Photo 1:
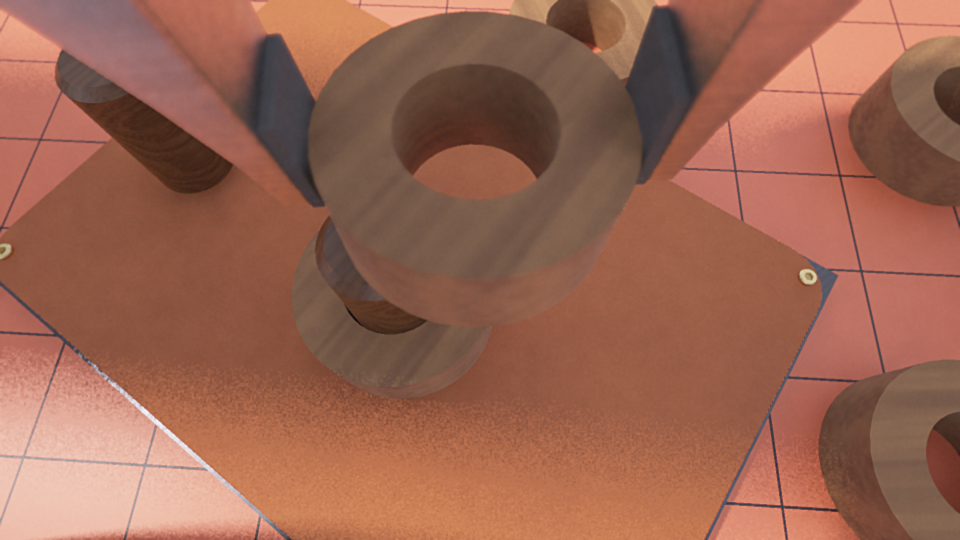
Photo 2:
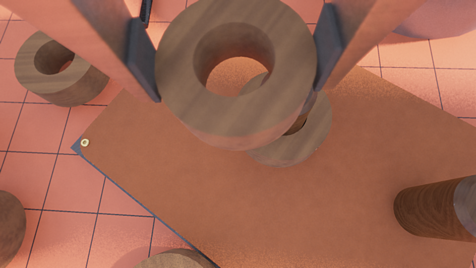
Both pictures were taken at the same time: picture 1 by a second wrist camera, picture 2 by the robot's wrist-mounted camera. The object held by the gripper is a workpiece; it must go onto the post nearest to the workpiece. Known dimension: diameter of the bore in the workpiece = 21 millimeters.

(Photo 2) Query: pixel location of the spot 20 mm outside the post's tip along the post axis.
[299, 52]
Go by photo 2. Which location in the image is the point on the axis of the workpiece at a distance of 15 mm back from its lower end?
[234, 61]
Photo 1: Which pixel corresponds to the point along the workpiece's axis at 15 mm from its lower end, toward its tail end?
[475, 136]
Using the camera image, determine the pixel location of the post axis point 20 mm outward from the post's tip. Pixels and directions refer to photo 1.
[340, 173]
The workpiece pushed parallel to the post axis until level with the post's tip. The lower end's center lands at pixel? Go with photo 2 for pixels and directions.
[239, 97]
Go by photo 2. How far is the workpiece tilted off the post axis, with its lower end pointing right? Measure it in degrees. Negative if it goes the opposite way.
+1
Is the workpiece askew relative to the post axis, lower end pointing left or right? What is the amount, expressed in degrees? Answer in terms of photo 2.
Right, 1 degree
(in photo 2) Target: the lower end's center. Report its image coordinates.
[238, 86]
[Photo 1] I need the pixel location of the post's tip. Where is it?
[372, 239]
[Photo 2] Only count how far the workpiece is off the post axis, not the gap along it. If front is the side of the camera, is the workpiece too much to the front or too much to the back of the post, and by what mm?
Too much to the front, 5.2 mm.
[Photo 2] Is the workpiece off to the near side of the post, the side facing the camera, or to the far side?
near
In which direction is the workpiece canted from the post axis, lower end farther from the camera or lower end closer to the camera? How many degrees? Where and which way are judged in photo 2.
Farther, 3 degrees
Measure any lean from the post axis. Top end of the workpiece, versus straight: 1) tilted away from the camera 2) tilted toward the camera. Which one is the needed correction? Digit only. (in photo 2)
1
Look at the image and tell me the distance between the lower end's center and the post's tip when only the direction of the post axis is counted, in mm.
7.4 mm
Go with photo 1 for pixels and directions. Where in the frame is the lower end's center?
[474, 200]
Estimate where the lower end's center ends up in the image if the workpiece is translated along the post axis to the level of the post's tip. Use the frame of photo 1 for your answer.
[475, 222]
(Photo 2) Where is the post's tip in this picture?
[289, 87]
